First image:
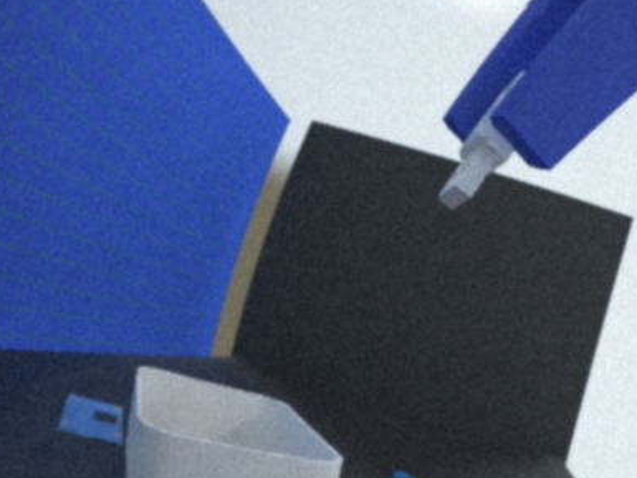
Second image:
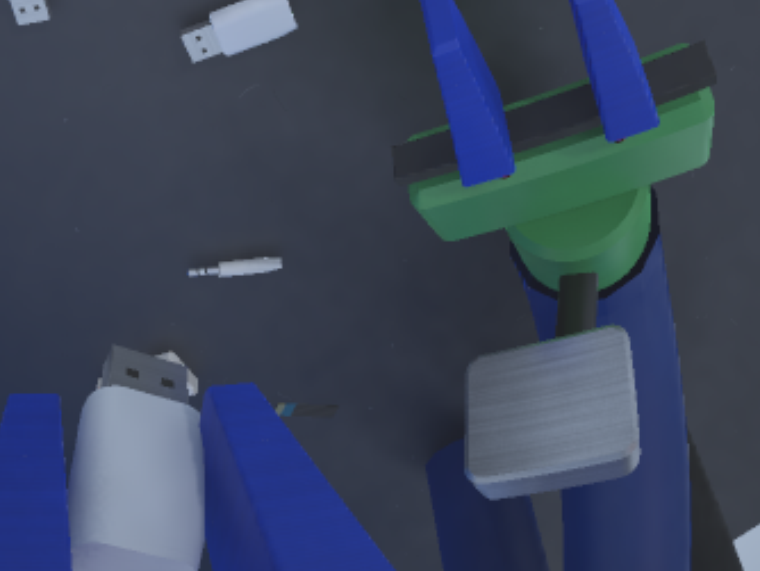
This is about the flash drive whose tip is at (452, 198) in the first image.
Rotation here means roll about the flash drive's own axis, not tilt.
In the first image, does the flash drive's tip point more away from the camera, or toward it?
Toward
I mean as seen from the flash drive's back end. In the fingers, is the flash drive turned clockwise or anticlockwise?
Clockwise
